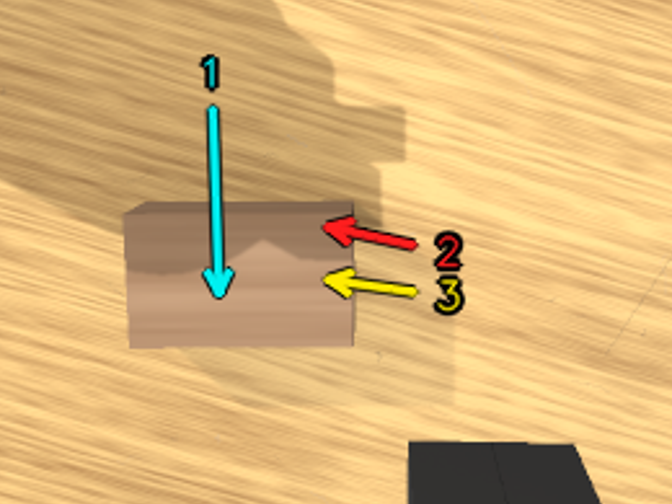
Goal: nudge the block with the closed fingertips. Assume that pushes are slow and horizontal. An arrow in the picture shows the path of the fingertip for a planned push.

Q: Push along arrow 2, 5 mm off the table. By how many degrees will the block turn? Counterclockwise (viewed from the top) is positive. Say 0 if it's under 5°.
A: 6
